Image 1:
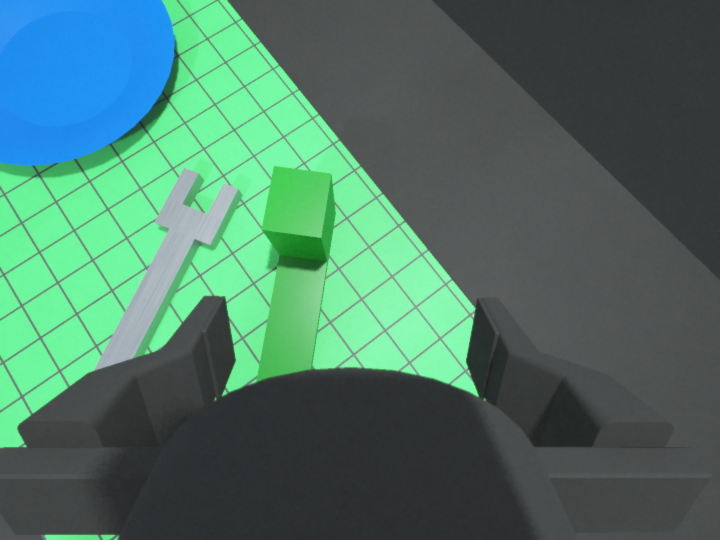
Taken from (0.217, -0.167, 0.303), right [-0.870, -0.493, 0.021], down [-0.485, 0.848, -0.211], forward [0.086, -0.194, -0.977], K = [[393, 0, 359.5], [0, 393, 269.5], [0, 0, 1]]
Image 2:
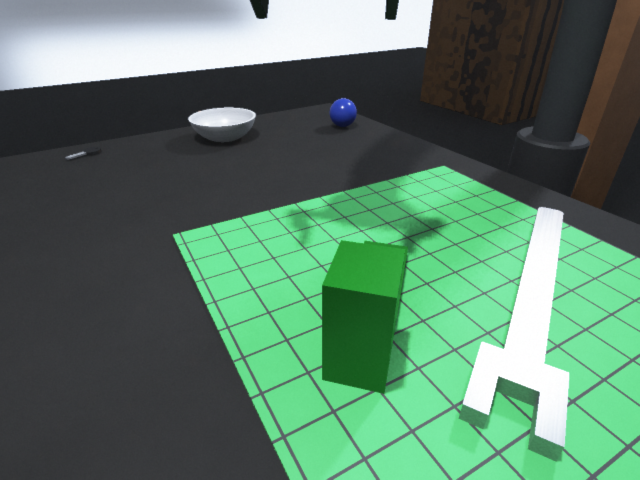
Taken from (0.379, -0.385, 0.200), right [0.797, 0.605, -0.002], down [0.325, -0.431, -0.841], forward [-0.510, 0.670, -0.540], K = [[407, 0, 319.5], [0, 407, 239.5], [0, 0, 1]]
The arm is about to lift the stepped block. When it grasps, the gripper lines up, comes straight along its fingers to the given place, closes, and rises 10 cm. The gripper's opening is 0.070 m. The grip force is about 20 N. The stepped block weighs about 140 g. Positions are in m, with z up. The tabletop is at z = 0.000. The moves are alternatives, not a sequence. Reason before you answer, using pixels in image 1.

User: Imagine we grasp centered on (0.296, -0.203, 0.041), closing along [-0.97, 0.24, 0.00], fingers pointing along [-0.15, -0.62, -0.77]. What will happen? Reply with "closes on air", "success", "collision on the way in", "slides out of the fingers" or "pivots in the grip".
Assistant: Open fingertips: (242, 216) and (313, 284)
Their height above the table: 0.041 m
Way in: clear.
The fingers overlap it by 0.012 m from their tips.
They meet a corner or a slope.
That's too steep for friction to hold.
Answer: slides out of the fingers

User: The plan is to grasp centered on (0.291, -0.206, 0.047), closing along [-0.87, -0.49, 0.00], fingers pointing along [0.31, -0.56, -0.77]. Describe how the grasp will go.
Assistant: Open fingertips: (232, 247) and (337, 248)
Their height above the table: 0.047 m
Way in: clear.
The fingers overlap it by 0.012 m from their tips.
Width at the pads: 0.038 m
Once gripped, the pads press on it about 5° from head-on.
Weight: about 140 g
Center of mass: (301, 246)
The pads can hold that.
Answer: It's held firmly, and lifts cleanly.

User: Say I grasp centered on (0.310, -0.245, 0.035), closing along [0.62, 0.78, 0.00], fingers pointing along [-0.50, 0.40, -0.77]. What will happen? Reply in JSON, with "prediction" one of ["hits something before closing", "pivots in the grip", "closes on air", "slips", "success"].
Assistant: Open fingertips: (247, 212) and (338, 179)
Their height above the table: 0.035 m
Way in: clear.
The fingers overlap it by 0.024 m from their tips.
They meet a corner or a slope.
That's too steep for friction to hold.
Answer: {"prediction": "slips"}
